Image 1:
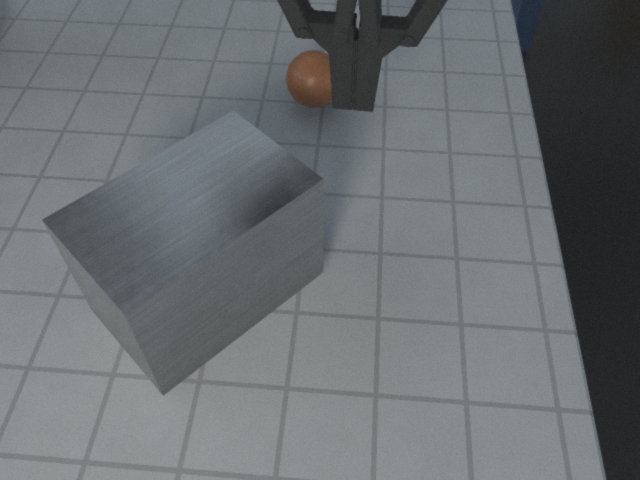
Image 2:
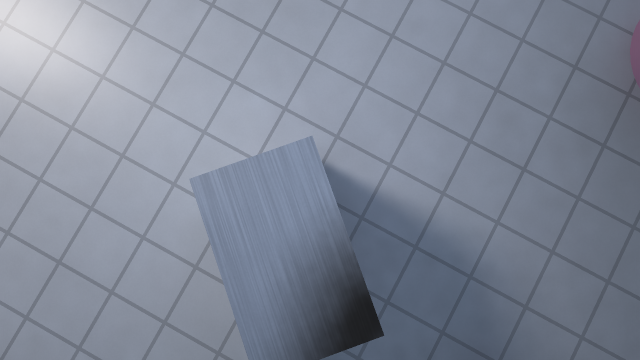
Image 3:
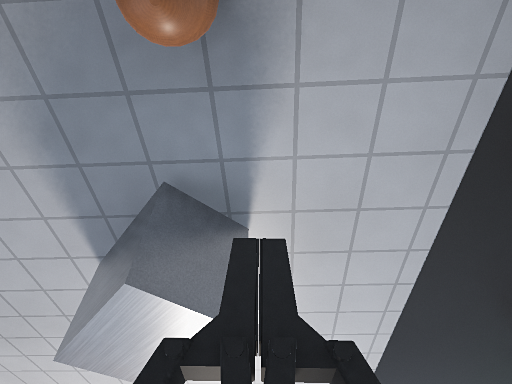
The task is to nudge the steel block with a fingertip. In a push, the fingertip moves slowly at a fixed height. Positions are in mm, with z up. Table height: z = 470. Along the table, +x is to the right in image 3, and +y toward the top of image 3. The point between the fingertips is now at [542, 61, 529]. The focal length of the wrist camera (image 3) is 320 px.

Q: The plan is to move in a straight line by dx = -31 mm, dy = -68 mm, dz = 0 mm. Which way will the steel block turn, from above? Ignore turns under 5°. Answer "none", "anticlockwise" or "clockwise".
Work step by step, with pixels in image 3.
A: The push goes from [259, 247] to [196, 337].
In image 3, it goes mostly down.
The center of mass is at [157, 290]. Projected to the push's height, it's at [143, 338].
The push's line passes right of the center of mass.
Pushing down, right of the center of mass, turns it clockwise.
Answer: clockwise
